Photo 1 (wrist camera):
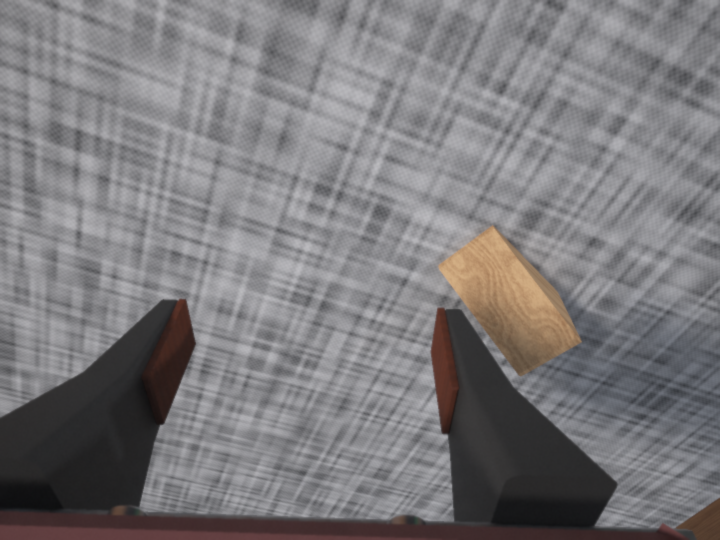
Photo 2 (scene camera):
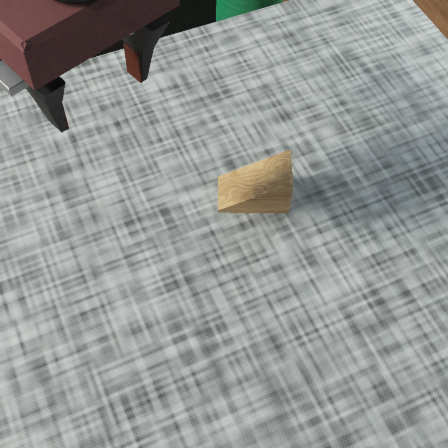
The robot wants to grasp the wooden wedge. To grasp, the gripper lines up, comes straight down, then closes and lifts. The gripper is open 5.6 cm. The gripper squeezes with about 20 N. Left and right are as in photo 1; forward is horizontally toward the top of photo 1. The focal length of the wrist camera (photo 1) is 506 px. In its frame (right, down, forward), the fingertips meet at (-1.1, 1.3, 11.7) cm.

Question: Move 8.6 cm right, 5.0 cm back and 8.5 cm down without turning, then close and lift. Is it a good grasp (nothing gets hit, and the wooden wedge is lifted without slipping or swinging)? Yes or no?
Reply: No
